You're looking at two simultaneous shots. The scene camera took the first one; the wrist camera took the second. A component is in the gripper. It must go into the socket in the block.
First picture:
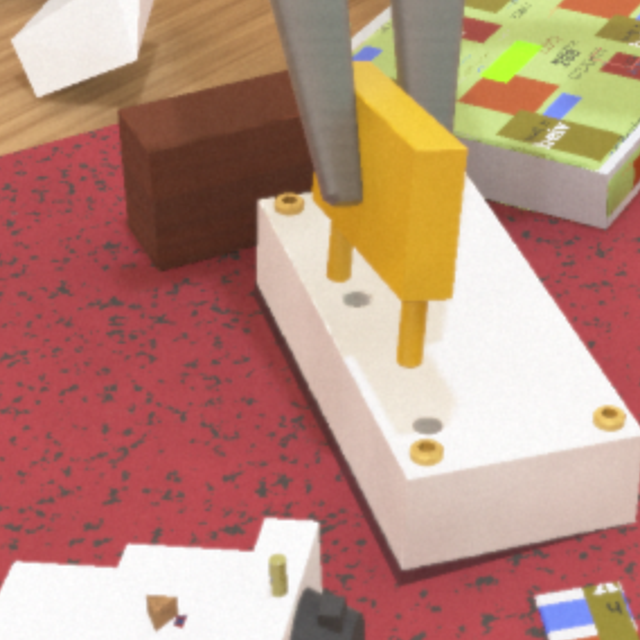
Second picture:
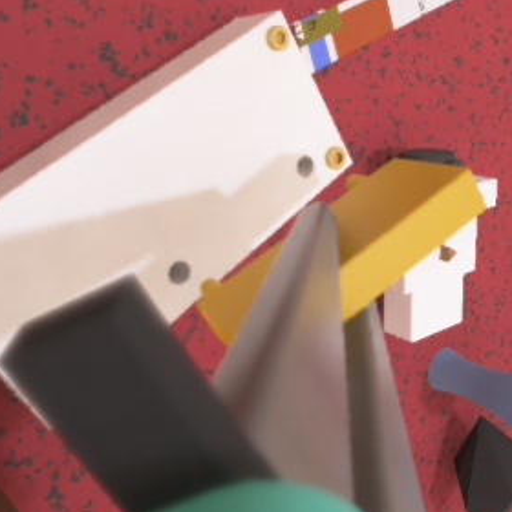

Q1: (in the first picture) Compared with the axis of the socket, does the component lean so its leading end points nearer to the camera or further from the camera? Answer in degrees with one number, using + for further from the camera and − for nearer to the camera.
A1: -12
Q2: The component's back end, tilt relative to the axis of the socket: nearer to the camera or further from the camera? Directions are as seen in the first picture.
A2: further
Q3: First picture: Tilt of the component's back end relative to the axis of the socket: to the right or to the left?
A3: right
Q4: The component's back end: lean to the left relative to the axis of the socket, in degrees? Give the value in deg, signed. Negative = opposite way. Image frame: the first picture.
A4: -2
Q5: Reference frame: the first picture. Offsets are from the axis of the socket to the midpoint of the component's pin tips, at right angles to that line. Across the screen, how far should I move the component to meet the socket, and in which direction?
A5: 4.2 mm to the right
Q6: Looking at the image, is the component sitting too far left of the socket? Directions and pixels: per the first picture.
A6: Yes
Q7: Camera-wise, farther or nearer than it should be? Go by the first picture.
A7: Nearer
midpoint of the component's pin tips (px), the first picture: (372, 320)
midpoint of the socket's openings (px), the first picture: (391, 358)
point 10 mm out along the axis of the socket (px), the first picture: (393, 317)
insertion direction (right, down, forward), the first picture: [-0.11, 0.90, 0.43]
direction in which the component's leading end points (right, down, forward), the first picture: [-0.12, 0.97, 0.22]
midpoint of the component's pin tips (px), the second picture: (284, 233)
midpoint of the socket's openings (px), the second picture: (247, 216)
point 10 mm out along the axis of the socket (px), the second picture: (268, 221)
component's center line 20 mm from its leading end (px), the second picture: (318, 247)
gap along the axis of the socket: 11.2 mm
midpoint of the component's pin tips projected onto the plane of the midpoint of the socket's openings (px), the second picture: (259, 227)
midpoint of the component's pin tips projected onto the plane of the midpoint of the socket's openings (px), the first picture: (369, 366)
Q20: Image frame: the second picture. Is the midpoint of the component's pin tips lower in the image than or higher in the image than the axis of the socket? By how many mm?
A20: 2.3 mm lower
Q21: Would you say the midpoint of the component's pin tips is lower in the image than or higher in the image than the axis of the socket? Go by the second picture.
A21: lower
